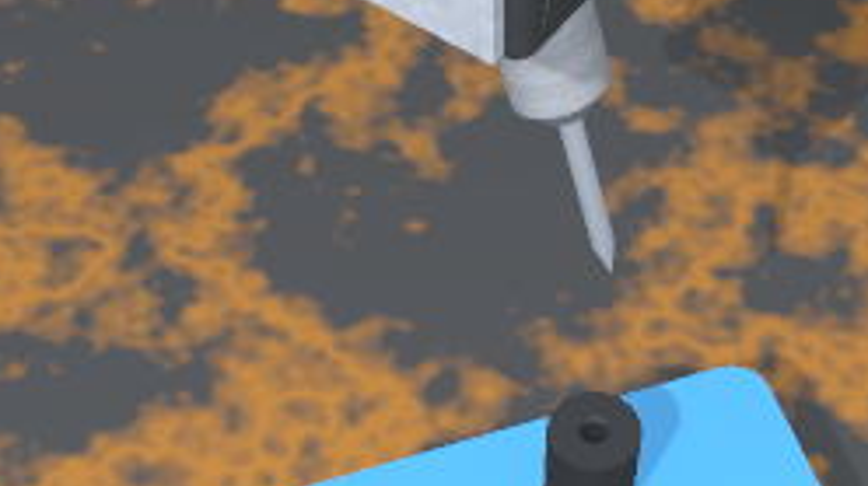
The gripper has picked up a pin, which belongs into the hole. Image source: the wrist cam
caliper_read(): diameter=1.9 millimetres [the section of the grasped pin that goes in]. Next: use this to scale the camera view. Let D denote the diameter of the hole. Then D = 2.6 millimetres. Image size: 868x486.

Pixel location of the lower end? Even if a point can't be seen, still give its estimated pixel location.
[611, 270]
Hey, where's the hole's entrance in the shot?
[594, 430]
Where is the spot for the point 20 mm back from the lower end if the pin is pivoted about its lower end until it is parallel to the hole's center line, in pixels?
[630, 81]
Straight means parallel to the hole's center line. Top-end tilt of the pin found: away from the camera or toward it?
The top end is tilted 10° away from the camera.
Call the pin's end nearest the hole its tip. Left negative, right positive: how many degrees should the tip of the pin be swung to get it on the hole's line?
-18°
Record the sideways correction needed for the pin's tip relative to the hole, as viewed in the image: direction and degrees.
Left, 18°
